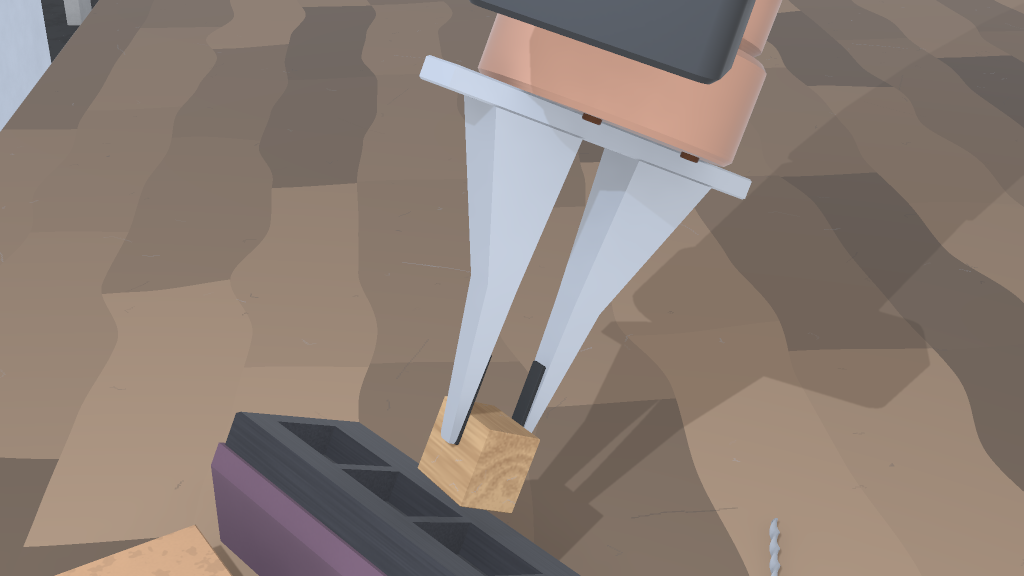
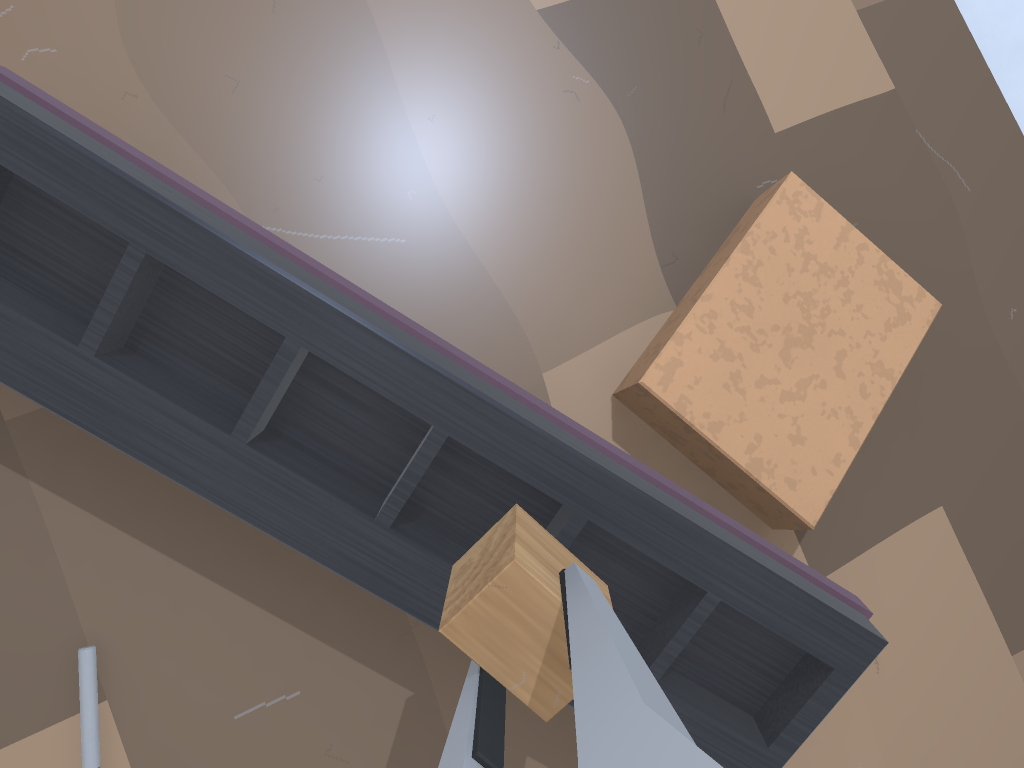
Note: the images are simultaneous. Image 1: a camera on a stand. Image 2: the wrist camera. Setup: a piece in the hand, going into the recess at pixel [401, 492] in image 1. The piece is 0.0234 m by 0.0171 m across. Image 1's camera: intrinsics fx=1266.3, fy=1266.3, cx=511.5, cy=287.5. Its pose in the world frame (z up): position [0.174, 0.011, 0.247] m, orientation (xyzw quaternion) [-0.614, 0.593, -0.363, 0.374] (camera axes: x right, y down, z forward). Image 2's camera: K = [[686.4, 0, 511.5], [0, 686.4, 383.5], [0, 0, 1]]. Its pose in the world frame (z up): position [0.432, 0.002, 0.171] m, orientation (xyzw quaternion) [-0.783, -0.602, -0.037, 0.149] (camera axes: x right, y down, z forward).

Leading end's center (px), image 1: x=463, y=491
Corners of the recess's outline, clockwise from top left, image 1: x=340, y=468, x=399, y=471, x=463, y=517, x=404, y=516
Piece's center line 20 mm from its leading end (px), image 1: x=490, y=423
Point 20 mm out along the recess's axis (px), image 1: x=425, y=427
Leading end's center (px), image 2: x=530, y=574
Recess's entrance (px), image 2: x=616, y=600
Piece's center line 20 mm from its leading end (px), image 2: x=530, y=637
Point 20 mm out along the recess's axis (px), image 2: x=631, y=659
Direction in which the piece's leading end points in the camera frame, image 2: [0.02, -0.22, 0.98]
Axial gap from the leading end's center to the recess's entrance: 11 mm
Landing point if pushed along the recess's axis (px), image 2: x=529, y=548
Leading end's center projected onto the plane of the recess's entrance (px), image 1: x=449, y=527

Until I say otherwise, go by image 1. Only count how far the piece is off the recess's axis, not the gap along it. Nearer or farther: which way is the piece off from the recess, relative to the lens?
Nearer

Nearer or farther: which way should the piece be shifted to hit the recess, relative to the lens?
Farther

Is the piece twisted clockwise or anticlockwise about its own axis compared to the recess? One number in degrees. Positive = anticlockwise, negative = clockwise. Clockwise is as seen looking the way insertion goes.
-11.3

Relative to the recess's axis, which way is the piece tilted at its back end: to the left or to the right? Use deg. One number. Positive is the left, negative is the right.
-0.4
